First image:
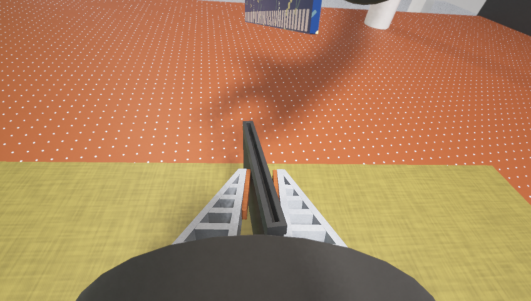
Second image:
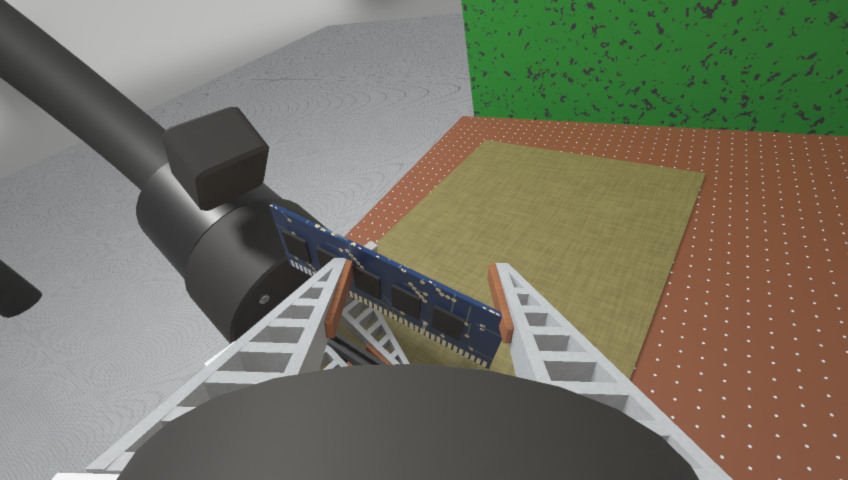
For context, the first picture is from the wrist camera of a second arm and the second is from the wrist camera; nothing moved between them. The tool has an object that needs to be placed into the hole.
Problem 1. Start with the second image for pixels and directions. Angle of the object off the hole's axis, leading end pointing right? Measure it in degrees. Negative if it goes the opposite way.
0
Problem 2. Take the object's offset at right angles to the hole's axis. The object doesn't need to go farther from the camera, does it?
No, it doesn't.
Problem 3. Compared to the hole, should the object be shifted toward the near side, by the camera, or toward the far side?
Toward the near side, 3.8 mm.
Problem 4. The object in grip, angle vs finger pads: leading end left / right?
left
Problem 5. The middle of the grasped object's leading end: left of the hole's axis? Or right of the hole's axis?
left
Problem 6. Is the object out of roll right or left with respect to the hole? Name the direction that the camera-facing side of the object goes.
right
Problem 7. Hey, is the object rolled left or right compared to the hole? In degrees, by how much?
3° right
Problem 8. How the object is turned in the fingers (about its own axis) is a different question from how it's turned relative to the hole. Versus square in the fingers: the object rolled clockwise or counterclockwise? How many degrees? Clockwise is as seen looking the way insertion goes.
27° clockwise
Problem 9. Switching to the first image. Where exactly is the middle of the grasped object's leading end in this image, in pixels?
(265, 25)
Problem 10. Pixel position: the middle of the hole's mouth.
(257, 156)
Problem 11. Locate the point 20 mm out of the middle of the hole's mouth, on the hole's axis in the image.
(258, 115)
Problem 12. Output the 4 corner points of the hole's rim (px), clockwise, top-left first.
(246, 123), (250, 122), (278, 218), (271, 219)
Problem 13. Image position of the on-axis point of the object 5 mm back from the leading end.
(265, 7)
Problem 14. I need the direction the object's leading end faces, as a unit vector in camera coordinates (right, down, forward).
[-0.03, 0.87, 0.49]
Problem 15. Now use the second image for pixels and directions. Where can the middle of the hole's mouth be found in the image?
(399, 380)
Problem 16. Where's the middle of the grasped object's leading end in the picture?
(381, 310)
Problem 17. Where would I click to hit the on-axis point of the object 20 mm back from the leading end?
(379, 276)
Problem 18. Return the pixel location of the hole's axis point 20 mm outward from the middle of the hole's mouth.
(399, 361)
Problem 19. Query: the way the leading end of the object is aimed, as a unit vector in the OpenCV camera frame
[-0.05, 0.66, 0.75]
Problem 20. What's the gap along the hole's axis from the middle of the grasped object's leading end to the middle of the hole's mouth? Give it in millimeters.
53.7 mm
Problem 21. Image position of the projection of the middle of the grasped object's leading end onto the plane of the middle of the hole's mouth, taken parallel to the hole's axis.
(385, 372)
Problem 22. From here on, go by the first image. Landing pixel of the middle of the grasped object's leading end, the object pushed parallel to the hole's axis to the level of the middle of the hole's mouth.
(261, 164)
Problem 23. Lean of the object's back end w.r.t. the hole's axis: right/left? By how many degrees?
0°
